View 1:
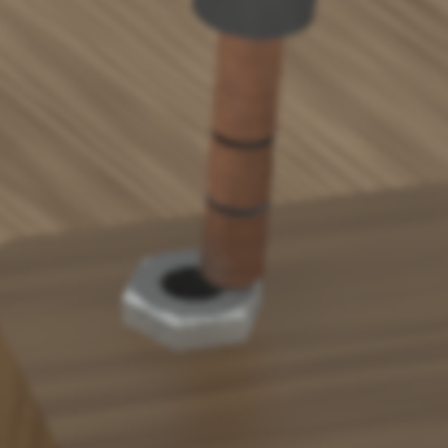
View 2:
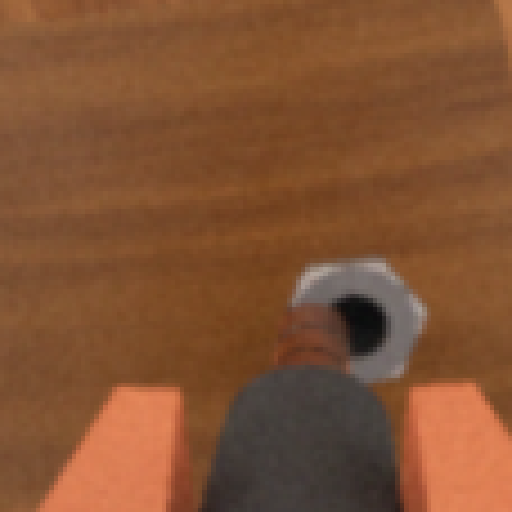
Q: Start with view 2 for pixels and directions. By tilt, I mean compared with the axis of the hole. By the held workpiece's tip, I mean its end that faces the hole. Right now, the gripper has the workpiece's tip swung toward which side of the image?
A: Right

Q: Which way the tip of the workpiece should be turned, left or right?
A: It should be turned to the left.

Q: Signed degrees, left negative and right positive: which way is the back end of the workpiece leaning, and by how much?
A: -2°

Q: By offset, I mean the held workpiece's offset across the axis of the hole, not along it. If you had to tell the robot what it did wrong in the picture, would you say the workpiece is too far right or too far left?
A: I'd say it's too far left.

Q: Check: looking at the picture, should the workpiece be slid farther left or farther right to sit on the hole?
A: Farther right
